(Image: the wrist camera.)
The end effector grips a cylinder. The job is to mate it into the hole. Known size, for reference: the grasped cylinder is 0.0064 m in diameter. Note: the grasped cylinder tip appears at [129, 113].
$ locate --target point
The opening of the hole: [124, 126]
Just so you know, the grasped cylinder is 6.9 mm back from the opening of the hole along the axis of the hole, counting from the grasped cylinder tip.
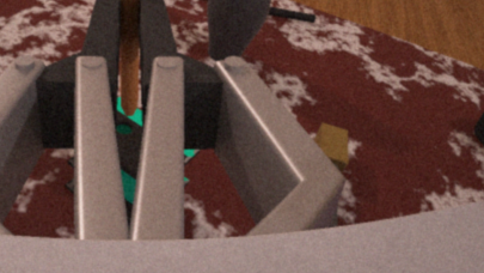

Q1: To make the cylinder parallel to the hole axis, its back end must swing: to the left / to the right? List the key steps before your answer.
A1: Tip at [129, 113]
30 mm back along its center line: [129, 41]
If it were straight, that would be at [143, 45]
The difference has a component of 14.4 px to the left
At about 3.02 px/mm, that's 14.4 / 3.02 = 4.8 mm
Its back end leans asin(4.8 / 30) = 9° that way, so its tip points to the right
=> Right

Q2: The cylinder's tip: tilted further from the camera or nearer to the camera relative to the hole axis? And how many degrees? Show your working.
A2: If it were straight, the cylinder would be seen about 49° from end-on
It's seen about 53° from end-on
Its back end leans 53 - 49 = 4° further from the camera, so its tip points nearer to the camera
=> Nearer, 4 degrees
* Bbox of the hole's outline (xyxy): [115, 120, 133, 133]
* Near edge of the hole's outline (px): [122, 132]
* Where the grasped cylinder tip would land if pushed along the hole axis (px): [126, 127]
